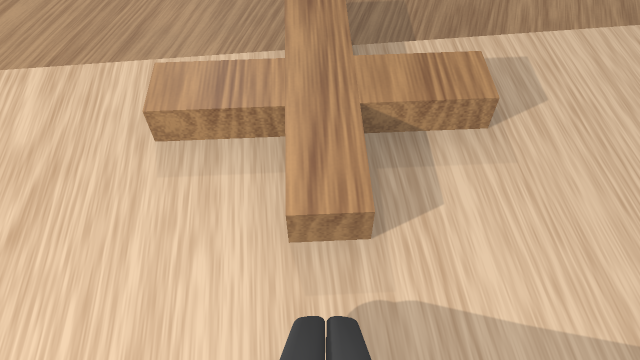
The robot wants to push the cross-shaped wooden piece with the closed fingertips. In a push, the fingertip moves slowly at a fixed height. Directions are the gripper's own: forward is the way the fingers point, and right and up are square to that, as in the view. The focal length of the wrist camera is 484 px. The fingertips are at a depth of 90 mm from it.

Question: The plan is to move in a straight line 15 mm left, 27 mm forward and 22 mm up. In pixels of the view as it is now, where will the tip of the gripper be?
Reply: (260, 183)

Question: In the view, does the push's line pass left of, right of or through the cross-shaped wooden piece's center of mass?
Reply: Left of it

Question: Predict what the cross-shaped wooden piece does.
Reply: It slides, and turns clockwise by about 10° (seen from above).
